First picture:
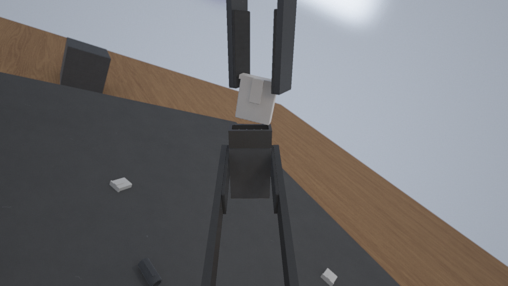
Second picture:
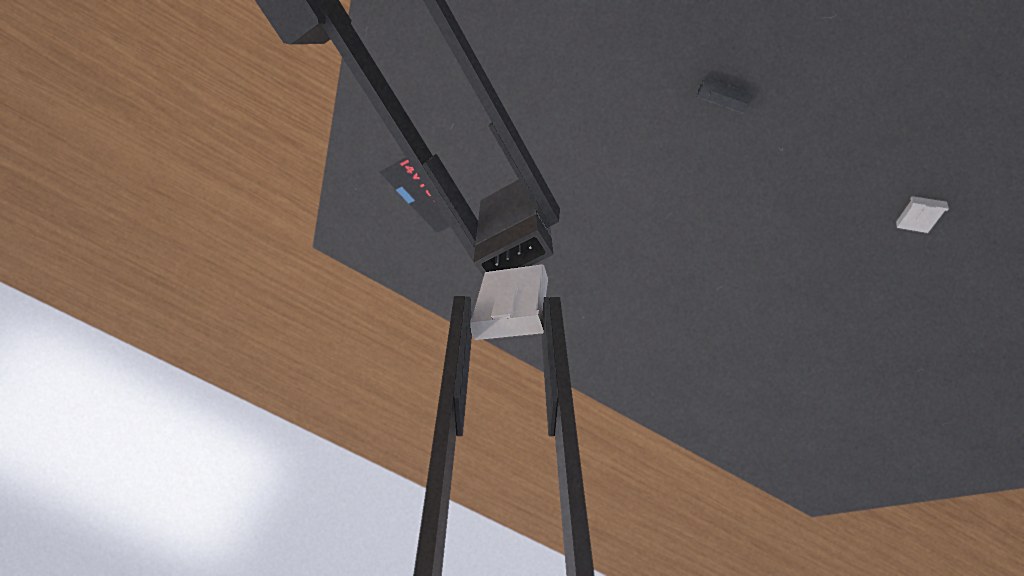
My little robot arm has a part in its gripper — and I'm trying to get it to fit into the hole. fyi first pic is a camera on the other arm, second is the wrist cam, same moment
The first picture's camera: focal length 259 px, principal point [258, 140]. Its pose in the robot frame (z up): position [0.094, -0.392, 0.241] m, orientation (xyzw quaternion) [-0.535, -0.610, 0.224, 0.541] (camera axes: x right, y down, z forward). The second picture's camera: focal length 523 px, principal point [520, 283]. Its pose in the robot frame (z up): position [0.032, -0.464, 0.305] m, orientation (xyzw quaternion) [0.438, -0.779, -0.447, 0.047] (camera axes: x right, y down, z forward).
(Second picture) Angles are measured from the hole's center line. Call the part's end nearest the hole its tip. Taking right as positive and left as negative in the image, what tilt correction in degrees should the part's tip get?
-8°
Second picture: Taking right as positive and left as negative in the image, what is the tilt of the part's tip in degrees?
8°
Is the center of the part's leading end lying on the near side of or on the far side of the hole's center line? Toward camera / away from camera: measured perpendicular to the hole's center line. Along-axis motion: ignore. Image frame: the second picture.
far side
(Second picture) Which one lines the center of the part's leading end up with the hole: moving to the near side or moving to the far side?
near side
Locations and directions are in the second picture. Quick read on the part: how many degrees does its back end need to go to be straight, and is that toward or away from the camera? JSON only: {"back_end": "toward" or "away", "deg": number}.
{"back_end": "toward", "deg": 5}
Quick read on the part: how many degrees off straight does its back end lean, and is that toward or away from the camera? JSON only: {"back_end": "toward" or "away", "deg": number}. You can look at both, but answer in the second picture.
{"back_end": "away", "deg": 5}
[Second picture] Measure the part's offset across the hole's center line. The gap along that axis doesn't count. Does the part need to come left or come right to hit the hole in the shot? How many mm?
Left, 1.0 mm
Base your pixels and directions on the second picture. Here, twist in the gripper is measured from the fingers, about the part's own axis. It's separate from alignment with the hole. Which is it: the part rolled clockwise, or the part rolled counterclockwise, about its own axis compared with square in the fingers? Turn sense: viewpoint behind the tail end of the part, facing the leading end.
counterclockwise
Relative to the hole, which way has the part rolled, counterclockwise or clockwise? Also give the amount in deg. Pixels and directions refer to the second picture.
clockwise, 15°
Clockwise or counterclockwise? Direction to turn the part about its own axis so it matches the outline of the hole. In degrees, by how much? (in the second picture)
counterclockwise, 15°
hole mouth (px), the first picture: [250, 127]
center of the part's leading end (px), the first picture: [253, 119]
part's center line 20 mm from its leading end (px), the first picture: [259, 84]
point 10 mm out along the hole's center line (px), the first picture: [250, 109]
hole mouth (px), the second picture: [513, 258]
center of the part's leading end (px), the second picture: [516, 275]
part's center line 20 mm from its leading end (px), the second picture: [507, 318]
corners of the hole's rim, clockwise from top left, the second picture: [480, 264], [535, 236], [546, 253], [492, 279]
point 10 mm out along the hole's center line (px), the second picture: [513, 276]
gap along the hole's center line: 0.28 cm
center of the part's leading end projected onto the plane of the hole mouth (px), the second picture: [516, 270]
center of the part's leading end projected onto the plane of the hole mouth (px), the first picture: [253, 124]
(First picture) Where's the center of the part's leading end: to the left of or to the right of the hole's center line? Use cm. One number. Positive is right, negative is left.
0.15
